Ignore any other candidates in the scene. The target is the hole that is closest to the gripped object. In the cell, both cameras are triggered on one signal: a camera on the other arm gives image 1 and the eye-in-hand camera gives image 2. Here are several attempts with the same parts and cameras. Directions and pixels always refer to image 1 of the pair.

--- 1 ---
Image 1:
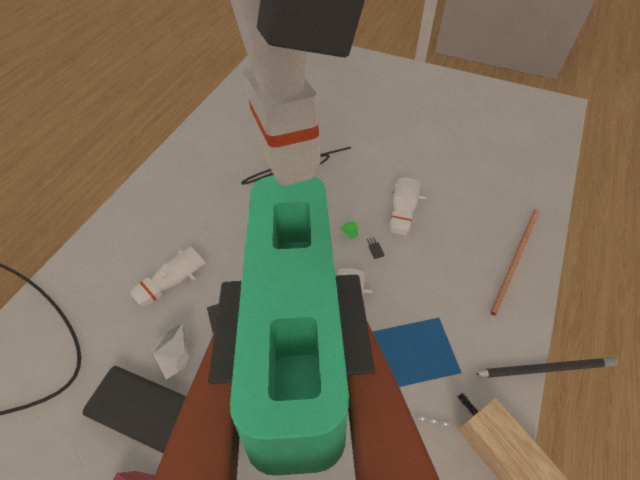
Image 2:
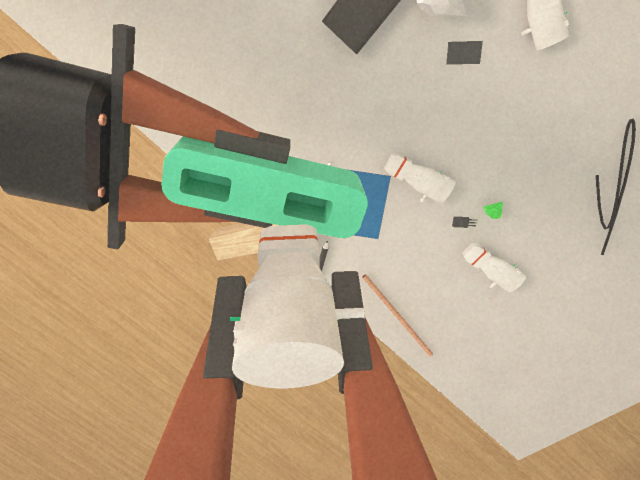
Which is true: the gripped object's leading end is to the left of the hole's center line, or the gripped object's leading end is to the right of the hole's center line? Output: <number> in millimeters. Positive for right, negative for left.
0
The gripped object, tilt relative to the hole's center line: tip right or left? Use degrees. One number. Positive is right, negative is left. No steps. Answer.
2.2
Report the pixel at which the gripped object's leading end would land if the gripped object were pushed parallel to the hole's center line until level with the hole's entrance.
(294, 242)
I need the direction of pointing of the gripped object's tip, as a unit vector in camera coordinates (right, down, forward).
[0.05, 0.71, 0.70]
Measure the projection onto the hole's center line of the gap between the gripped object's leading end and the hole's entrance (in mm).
29

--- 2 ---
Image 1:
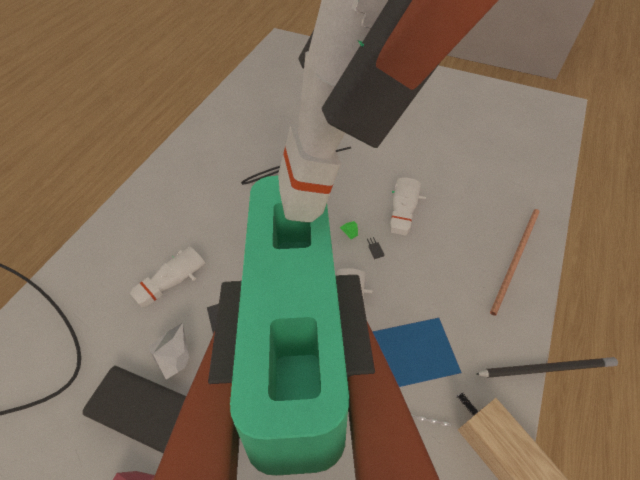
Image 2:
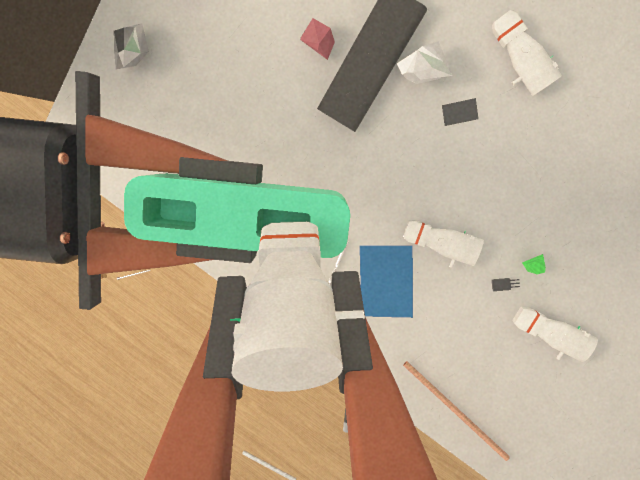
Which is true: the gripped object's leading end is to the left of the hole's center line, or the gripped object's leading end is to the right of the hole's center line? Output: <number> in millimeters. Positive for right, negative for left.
2
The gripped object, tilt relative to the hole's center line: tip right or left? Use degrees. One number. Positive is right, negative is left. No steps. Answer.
-17.4
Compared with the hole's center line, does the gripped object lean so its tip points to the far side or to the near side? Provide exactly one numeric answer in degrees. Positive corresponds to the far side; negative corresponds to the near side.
-5.0
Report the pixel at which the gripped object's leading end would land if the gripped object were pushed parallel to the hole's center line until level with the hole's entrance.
(296, 216)
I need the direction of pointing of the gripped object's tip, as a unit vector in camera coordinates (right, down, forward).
[-0.28, 0.76, 0.59]
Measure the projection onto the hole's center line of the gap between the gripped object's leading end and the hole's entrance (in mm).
5

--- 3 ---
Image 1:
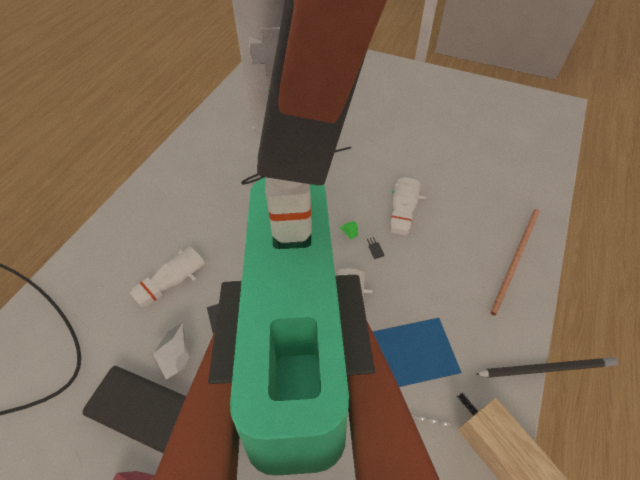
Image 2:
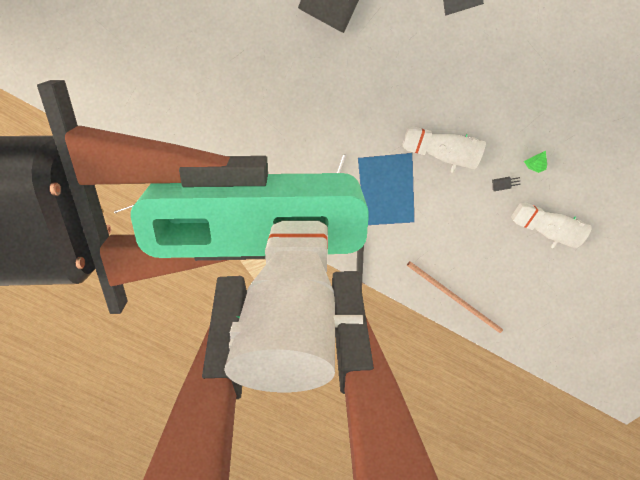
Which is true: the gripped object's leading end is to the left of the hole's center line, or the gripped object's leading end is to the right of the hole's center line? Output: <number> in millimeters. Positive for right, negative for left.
0
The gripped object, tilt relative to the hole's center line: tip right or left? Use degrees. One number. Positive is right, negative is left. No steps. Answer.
0.3
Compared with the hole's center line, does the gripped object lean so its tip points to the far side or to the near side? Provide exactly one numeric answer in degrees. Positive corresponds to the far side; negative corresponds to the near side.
4.9
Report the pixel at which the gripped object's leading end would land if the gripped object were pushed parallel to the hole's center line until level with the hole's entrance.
(291, 224)
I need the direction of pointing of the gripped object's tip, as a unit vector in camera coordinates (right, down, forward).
[0.01, 0.65, 0.76]
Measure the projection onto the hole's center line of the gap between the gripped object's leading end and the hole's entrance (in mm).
1

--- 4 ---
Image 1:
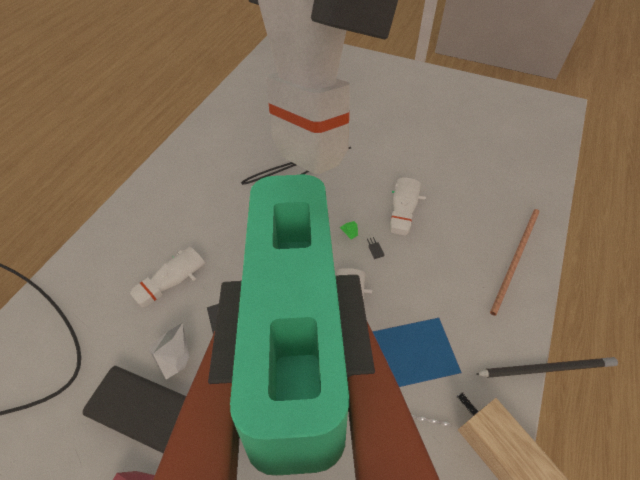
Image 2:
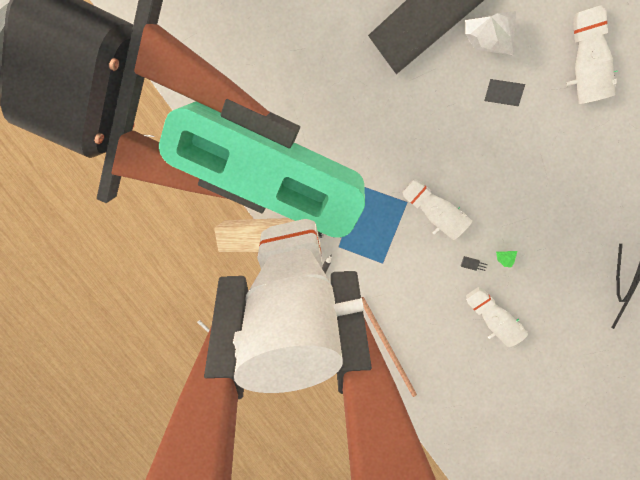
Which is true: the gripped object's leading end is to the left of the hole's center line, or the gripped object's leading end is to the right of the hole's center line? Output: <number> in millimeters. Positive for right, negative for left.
7
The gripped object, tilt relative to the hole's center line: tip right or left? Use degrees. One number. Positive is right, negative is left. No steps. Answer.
-0.1
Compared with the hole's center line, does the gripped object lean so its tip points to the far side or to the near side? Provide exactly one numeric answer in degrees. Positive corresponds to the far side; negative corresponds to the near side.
-8.3
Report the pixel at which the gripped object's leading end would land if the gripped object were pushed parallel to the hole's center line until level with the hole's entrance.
(312, 221)
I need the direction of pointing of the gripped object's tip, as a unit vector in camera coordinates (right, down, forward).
[0.02, 0.80, 0.60]
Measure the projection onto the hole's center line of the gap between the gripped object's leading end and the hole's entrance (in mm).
24

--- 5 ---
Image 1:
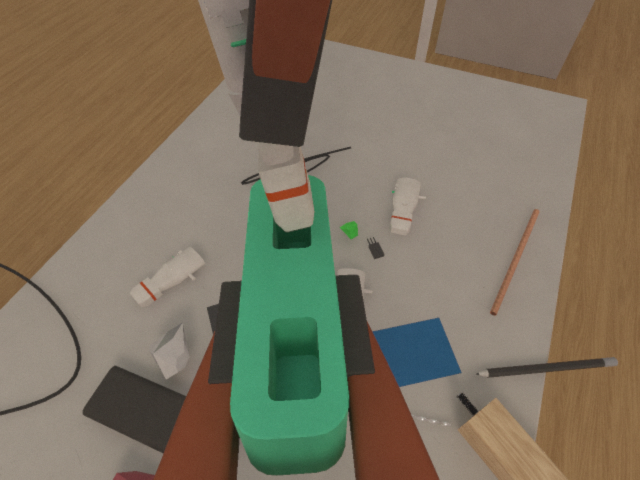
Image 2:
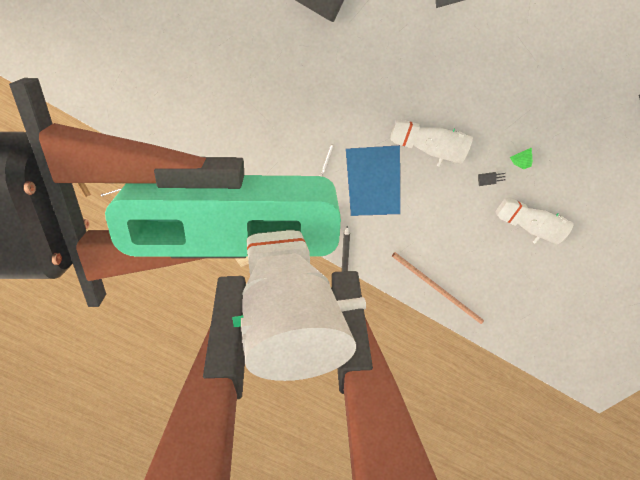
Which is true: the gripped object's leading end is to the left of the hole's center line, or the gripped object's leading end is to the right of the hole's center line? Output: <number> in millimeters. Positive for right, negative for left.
2
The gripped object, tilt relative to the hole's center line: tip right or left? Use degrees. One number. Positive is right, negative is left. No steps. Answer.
10.4
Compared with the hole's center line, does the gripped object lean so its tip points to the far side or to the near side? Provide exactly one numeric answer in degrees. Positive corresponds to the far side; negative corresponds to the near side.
-8.5
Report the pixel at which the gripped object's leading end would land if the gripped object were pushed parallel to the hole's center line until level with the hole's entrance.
(297, 223)
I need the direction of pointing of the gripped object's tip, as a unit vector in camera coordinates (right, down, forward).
[0.21, 0.78, 0.59]
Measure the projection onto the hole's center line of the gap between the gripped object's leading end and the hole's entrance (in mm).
4
